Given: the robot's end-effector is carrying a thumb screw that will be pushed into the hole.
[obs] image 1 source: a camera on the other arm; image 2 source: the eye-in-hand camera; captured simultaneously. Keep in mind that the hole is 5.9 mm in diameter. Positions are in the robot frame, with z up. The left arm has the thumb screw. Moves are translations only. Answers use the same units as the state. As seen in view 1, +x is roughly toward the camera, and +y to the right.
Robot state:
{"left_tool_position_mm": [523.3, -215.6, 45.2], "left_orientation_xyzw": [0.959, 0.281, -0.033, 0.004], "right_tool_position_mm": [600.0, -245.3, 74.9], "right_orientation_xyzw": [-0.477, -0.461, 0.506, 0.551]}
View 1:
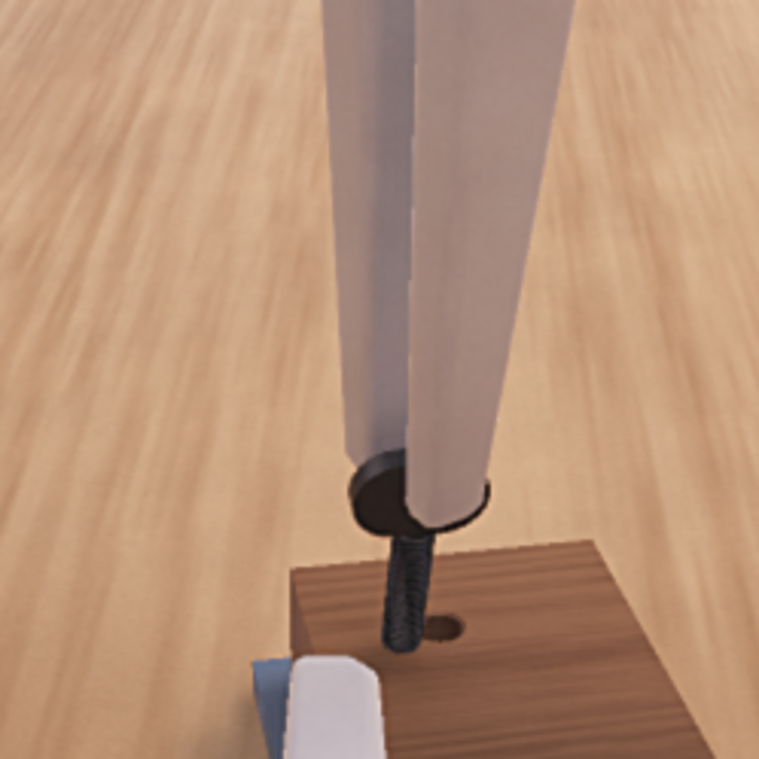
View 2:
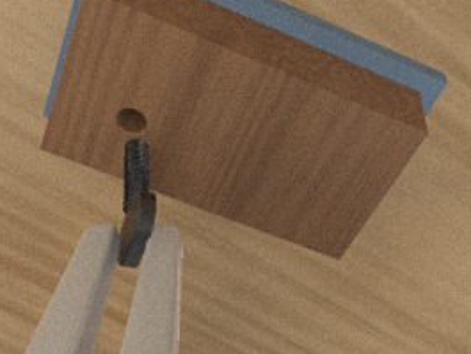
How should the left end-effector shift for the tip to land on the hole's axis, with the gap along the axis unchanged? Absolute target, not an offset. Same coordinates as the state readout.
[519.8, -211.0, 45.2]
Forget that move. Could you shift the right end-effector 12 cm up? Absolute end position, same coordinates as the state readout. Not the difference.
[600.0, -245.3, 194.9]
